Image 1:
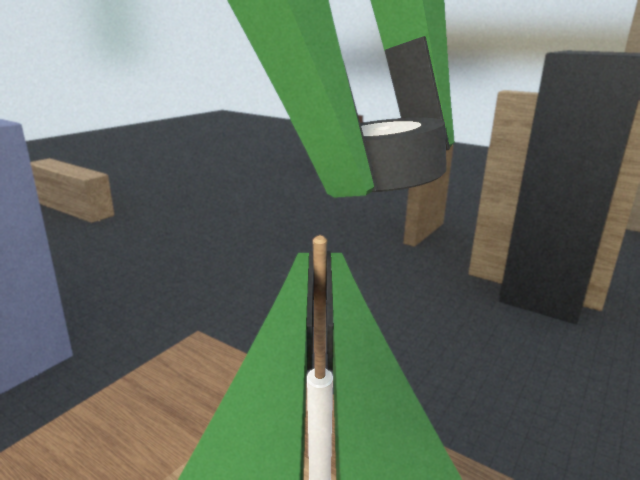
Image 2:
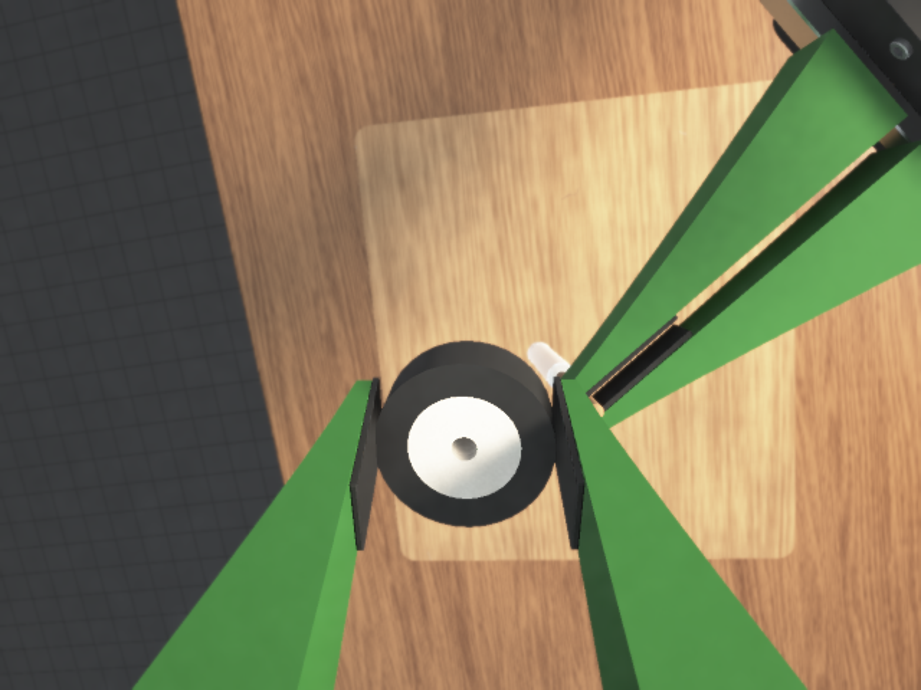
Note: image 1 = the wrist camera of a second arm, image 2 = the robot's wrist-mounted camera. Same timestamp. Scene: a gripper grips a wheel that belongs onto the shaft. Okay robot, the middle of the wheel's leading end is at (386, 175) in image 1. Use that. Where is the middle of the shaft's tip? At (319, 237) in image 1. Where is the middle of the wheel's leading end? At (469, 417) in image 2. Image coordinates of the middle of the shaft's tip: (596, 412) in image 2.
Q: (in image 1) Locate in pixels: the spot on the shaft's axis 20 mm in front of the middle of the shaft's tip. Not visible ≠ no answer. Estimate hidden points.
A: (319, 177)
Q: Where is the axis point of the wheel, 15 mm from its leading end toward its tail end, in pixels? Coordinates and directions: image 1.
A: (382, 129)
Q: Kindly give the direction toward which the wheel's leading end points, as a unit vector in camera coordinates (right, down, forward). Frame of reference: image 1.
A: [0.13, 0.93, 0.36]
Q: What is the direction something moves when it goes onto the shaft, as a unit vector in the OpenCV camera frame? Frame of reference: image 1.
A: [0.00, 0.83, 0.55]
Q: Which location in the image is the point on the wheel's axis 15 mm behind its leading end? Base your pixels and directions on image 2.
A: (464, 448)
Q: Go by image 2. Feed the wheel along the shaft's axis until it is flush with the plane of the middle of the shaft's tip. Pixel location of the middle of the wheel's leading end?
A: (468, 410)
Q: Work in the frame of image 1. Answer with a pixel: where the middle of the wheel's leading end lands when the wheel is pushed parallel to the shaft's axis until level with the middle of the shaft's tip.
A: (384, 201)
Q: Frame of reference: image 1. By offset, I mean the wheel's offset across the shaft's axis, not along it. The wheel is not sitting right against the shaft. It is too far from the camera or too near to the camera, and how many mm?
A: Too far from the camera, by 24.1 mm.
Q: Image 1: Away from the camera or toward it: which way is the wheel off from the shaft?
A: away
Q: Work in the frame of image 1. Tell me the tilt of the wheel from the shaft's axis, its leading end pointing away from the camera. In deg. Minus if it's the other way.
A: -12
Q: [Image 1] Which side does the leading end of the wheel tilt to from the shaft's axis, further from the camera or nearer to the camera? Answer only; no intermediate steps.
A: nearer
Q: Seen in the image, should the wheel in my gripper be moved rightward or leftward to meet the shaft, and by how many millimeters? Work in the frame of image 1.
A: Leftward, 19.8 mm
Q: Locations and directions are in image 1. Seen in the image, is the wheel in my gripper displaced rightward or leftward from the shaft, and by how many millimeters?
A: Rightward, 19.8 mm
